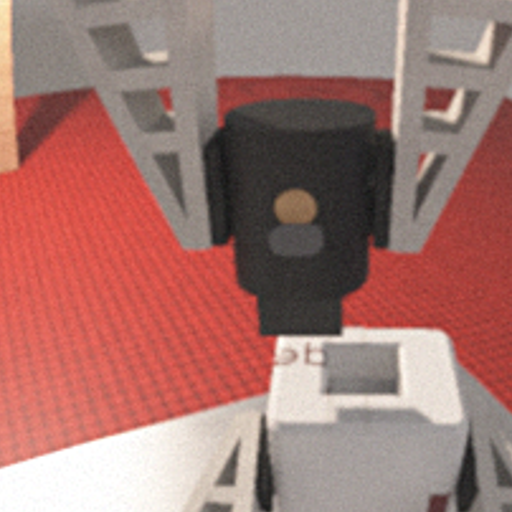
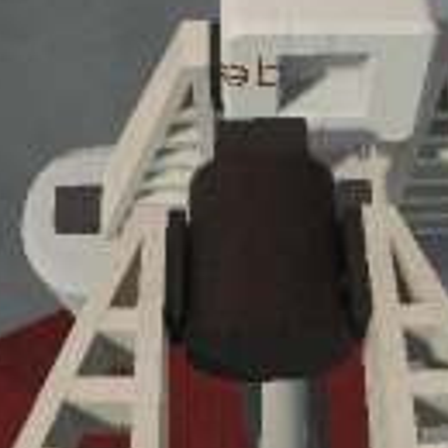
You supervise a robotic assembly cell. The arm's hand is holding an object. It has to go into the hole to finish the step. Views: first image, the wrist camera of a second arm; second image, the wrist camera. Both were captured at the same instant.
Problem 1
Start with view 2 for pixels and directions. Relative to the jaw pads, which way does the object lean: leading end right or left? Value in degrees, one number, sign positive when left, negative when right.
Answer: 0
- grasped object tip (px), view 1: [303, 315]
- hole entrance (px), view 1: [363, 367]
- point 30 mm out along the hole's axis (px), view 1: [371, 204]
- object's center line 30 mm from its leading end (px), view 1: [299, 131]
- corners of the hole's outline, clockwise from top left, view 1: [326, 343], [399, 344], [405, 393], [323, 392]
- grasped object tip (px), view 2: [260, 144]
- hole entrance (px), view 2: [323, 87]
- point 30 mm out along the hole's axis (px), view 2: [340, 257]
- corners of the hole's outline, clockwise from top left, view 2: [281, 57], [371, 57], [362, 114], [279, 116]
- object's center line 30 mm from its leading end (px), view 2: [267, 335]
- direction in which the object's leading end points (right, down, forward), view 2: [-0.04, -0.81, 0.59]
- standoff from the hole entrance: 10.8 mm
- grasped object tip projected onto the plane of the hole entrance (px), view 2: [258, 89]
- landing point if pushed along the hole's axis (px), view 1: [305, 367]
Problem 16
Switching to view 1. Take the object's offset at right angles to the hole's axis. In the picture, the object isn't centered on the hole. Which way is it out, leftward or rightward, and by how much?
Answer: Leftward, 10.0 mm
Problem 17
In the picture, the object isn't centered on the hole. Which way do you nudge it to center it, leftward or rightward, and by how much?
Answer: Rightward, 10.0 mm
